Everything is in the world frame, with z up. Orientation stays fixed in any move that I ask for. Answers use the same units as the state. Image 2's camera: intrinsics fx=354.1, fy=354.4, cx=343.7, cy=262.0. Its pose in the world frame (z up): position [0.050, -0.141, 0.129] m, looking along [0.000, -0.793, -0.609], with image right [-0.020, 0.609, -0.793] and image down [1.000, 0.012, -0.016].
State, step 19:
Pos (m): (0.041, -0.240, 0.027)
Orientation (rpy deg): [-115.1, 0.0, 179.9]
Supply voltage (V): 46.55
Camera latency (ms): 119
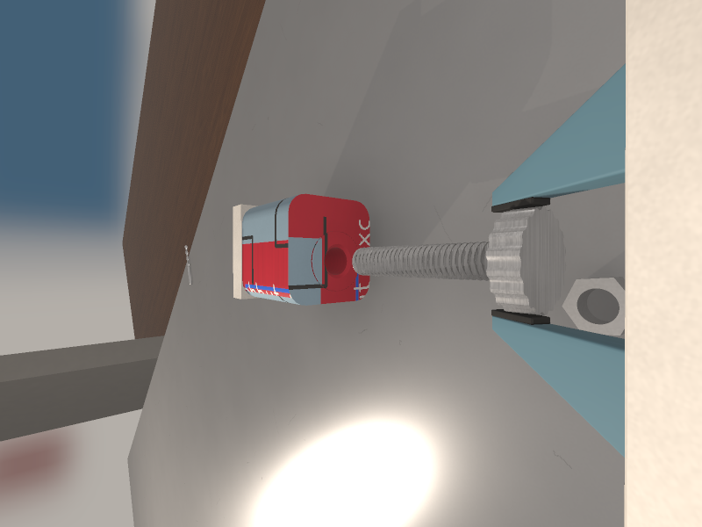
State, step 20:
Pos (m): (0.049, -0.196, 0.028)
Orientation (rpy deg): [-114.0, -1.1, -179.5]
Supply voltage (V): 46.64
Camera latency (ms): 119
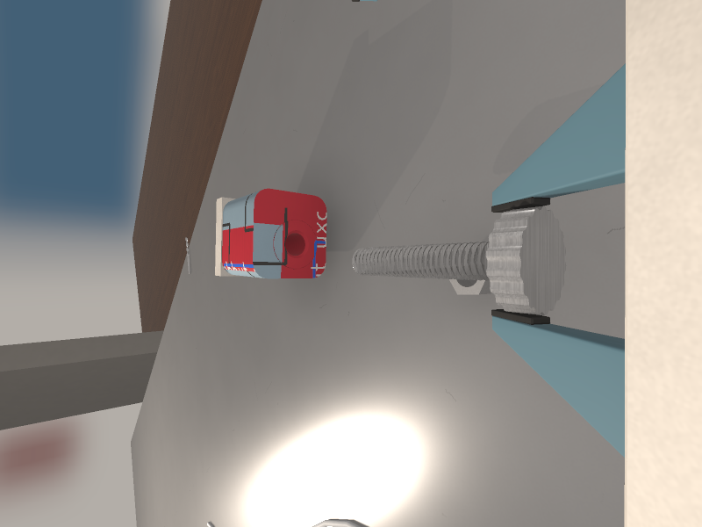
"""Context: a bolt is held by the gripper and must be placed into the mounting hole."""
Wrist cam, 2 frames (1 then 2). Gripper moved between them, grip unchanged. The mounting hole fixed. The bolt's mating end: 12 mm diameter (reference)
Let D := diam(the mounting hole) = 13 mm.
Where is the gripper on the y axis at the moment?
-0.196 m
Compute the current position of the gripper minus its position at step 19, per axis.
(0.008, 0.044, 0.001)
